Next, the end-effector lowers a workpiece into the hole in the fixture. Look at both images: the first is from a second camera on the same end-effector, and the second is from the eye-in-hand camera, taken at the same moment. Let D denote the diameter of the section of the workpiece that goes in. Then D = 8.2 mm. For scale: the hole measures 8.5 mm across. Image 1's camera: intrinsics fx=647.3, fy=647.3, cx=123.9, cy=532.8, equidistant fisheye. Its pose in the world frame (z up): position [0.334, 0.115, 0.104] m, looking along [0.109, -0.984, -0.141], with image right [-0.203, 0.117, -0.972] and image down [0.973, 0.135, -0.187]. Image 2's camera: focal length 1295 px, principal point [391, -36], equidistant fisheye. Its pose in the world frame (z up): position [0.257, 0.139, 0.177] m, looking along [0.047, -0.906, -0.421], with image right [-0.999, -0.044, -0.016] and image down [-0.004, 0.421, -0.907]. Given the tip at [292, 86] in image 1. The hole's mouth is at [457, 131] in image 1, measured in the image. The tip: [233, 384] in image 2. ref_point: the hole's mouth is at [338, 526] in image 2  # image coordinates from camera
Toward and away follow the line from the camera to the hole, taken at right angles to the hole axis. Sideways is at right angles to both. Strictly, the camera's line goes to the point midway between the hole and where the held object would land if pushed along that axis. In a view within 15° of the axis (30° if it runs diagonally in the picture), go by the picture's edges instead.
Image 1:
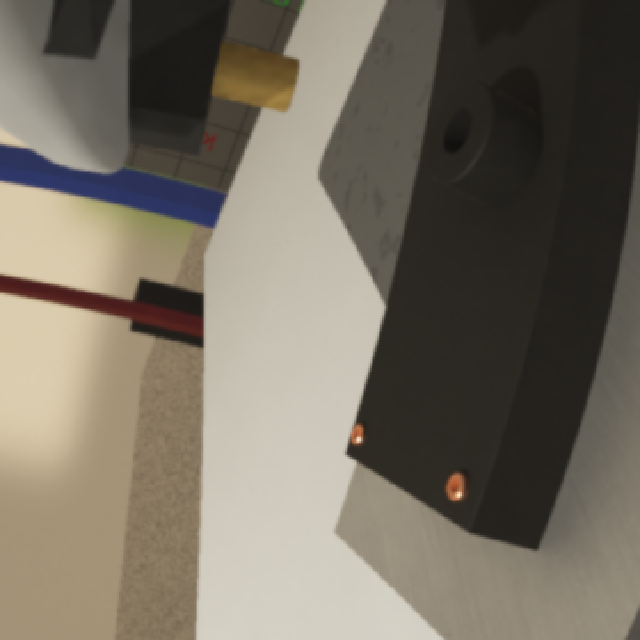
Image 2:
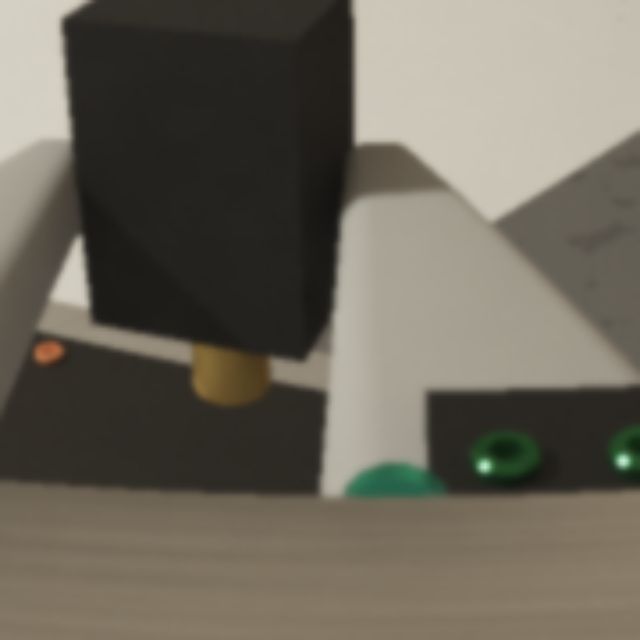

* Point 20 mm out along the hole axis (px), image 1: [347, 82]
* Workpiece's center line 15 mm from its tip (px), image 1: [183, 61]
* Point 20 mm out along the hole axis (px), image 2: [330, 413]
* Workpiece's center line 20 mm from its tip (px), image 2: [222, 216]
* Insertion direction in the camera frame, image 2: [0.02, 0.91, 0.42]
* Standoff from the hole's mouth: 30.2 mm
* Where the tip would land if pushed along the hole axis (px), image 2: [256, 561]
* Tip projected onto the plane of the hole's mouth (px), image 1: [477, 164]

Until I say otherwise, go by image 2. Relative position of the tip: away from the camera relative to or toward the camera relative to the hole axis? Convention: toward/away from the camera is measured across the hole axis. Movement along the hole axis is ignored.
Toward

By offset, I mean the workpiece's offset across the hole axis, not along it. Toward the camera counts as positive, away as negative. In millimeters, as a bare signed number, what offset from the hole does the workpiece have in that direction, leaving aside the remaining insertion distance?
4.6

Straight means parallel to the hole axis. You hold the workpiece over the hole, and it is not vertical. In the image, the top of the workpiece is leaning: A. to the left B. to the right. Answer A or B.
B

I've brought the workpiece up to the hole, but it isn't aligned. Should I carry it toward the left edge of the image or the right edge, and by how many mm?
The right edge, 10.2 mm

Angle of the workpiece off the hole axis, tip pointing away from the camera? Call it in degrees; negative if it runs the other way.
-8

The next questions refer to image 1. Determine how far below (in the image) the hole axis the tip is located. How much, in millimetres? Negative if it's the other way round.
3.5

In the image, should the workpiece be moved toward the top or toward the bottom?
Top

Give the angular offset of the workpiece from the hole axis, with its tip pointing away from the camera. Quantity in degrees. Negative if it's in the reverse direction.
-7

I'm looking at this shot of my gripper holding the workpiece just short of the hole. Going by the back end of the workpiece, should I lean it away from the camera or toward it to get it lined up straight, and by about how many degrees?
Toward the camera, 7°
